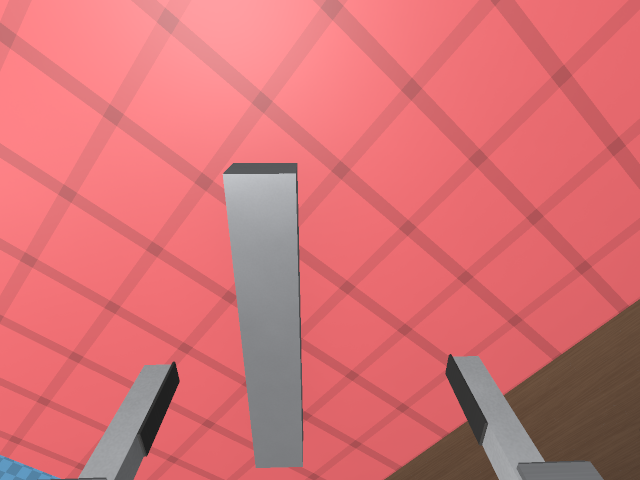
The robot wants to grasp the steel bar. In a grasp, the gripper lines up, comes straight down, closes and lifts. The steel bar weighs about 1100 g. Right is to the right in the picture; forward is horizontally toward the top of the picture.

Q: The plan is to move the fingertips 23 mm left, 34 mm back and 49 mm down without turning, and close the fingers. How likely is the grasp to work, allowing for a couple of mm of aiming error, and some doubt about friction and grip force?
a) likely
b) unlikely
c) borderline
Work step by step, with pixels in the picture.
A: Open fingertips: (176, 351) and (365, 346)
Their height above the table: 18 mm
Way in: clear.
The fingers overlap it by 5 mm from their tips.
Width at the pads: 30 mm
Once gripped, the pads press on it head-on.
Weight: about 1100 g
Center of mass: (273, 338), 2 mm horizontally from the middle of where it's gripped
The pads can hold that.
Answer: a
